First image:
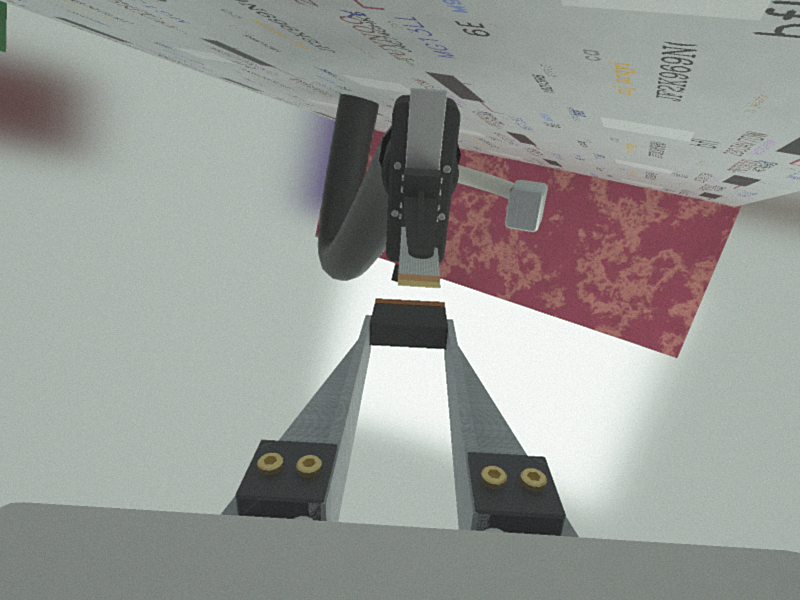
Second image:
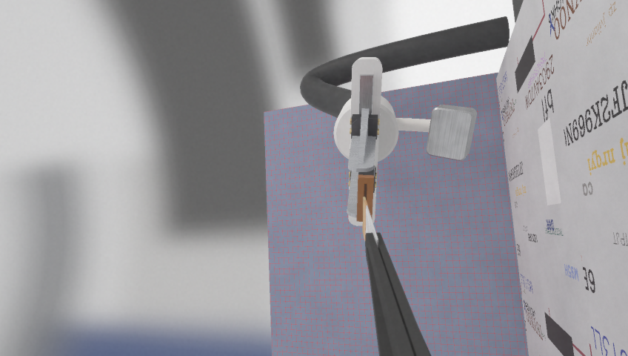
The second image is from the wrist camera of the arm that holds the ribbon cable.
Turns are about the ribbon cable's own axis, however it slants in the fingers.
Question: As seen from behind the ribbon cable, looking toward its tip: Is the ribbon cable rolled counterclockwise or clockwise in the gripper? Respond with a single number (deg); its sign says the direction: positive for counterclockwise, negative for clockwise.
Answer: 0
